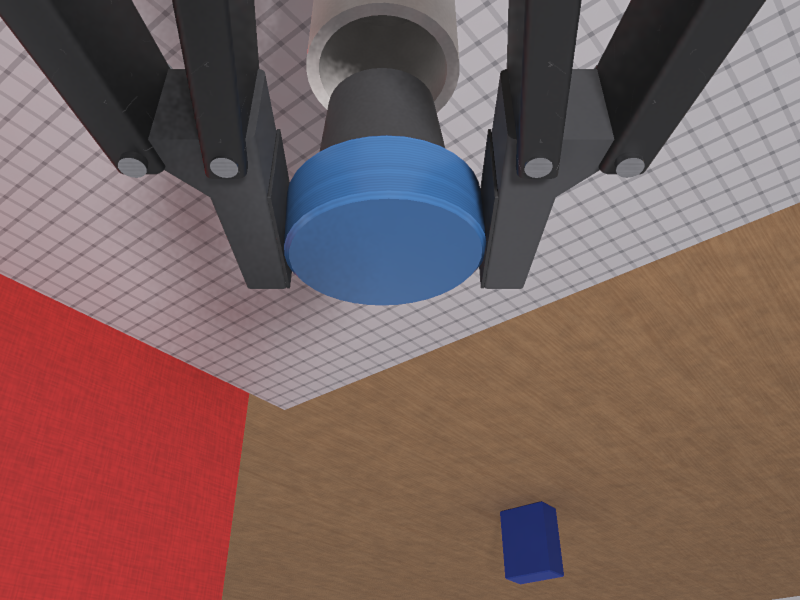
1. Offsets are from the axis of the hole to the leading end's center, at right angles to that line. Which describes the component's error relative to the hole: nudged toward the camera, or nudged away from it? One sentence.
It's nudged away from the camera.

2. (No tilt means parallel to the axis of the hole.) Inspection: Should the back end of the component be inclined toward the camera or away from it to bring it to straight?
The back end should be inclined 5° toward the camera.

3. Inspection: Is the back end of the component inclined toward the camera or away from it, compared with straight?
The back end is inclined 5° away from the camera.

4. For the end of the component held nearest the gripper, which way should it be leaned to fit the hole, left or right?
left

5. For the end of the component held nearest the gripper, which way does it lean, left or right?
right

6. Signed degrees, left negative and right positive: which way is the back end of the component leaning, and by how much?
+2°
